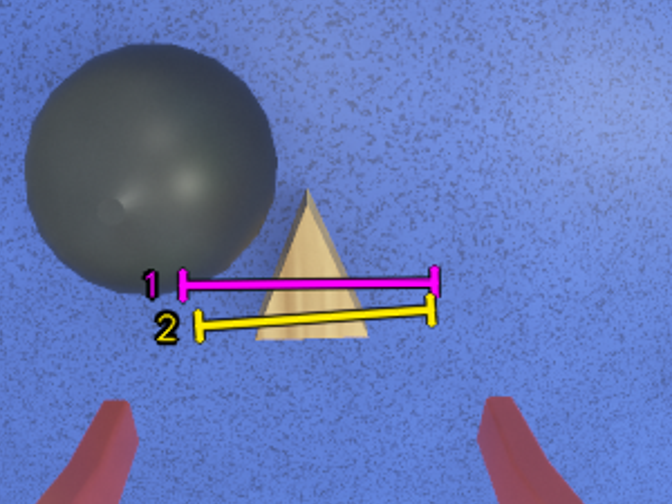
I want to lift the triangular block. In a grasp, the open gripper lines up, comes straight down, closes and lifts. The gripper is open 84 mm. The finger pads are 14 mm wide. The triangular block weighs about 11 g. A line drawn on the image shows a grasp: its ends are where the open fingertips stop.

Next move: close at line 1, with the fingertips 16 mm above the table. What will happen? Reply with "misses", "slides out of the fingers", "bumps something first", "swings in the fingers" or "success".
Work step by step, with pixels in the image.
Open fingertips: [182, 285] and [434, 282]
Way in: clear.
The fingers overlap it by 3 mm from their tips.
Width at the pads: 27 mm
Once gripped, the pads press on it about 20° from head-on.
Weight: about 11 g
Center of mass: [310, 284], 3 mm horizontally from the middle of where it's gripped
The pads can hold that.
Answer: success
